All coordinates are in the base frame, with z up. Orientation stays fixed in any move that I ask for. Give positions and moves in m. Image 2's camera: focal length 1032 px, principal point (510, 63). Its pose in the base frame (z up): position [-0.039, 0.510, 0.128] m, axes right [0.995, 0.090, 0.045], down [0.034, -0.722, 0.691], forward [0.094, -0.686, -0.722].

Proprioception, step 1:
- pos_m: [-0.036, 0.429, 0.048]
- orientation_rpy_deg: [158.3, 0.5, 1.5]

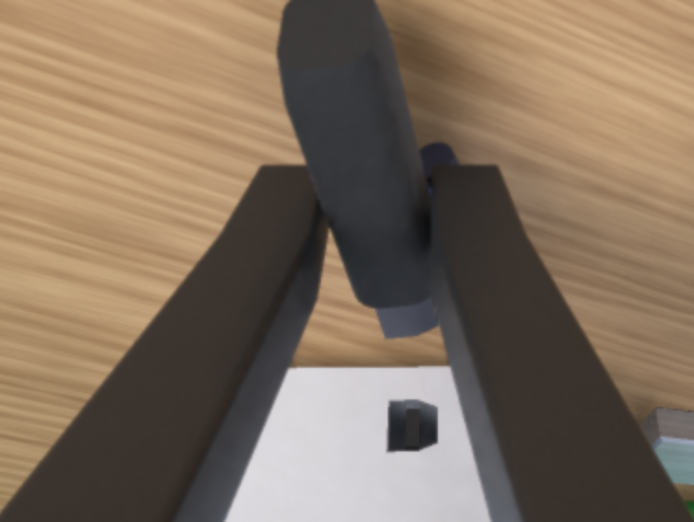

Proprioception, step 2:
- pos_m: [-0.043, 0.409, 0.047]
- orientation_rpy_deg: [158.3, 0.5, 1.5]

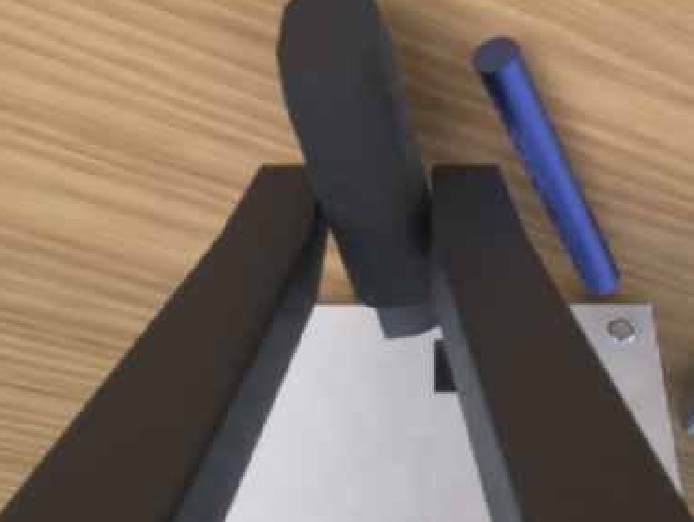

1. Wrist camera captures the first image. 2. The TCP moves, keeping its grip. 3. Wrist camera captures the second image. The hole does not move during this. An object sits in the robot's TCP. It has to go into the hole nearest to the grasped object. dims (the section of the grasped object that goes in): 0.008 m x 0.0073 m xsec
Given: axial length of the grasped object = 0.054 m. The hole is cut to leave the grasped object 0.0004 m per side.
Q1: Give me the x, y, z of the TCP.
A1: [-0.043, 0.409, 0.047]
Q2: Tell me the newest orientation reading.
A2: [158.3, 0.5, 1.5]
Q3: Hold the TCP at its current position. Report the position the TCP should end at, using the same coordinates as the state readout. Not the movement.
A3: [-0.043, 0.409, 0.047]
